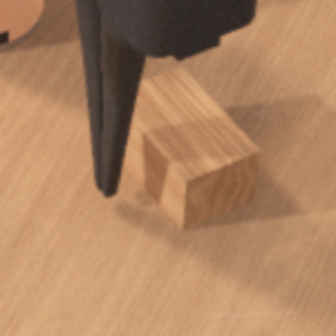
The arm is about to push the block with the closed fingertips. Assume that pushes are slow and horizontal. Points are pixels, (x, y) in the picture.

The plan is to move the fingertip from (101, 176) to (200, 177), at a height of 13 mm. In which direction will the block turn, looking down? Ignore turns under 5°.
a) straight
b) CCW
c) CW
b

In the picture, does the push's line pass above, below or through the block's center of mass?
Below it

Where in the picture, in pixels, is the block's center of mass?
(181, 147)

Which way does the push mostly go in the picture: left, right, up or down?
right
